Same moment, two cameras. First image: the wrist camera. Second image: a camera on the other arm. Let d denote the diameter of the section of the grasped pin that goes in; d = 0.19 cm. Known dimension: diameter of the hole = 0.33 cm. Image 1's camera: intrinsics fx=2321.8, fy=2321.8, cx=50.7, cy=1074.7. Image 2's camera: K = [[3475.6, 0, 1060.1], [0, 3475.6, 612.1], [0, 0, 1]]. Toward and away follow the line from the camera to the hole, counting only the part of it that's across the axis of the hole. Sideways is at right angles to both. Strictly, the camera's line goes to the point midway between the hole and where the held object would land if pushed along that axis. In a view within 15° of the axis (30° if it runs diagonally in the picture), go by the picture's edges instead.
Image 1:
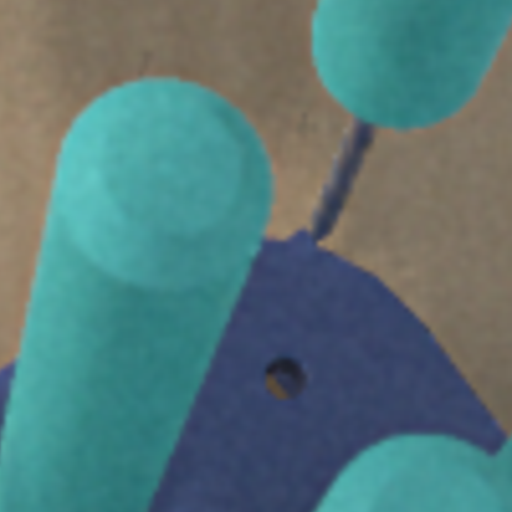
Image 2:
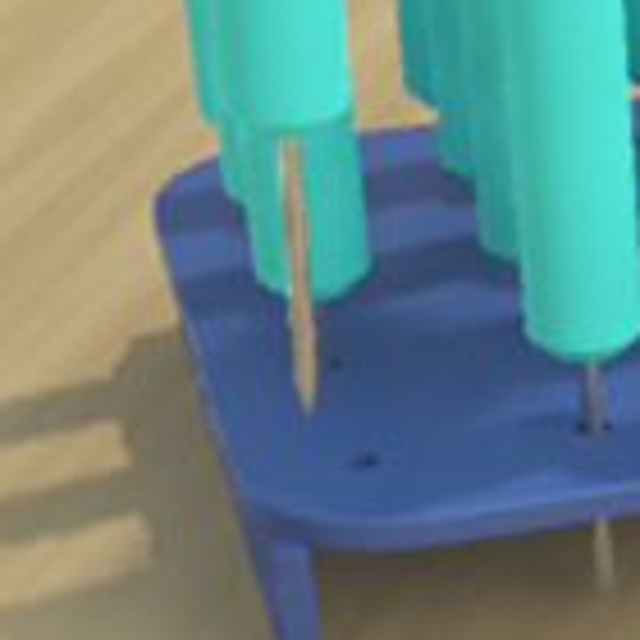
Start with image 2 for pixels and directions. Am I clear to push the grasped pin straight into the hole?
Not yet. Swing the grasped pin's back end 2 degrees to the left, pivoting on its tip. Shift the grasped pin 4.0 mm to the right and 5.9 mm away from the viewer. Then slide it straight in.
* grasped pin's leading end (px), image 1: x=314, y=240
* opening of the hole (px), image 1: x=286, y=378
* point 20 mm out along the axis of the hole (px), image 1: x=344, y=268
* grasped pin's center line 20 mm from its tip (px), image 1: x=369, y=113
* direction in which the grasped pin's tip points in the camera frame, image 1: [-0.06, 0.05, 1.00]
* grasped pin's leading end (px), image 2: x=309, y=412
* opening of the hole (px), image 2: x=360, y=460
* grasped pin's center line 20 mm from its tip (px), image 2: x=293, y=205
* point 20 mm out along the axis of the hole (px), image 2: x=337, y=262
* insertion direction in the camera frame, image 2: [0.00, 0.87, 0.50]
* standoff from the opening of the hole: 8.3 mm
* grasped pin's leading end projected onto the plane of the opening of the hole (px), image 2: x=319, y=494
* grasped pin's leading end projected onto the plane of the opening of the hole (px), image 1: x=292, y=287
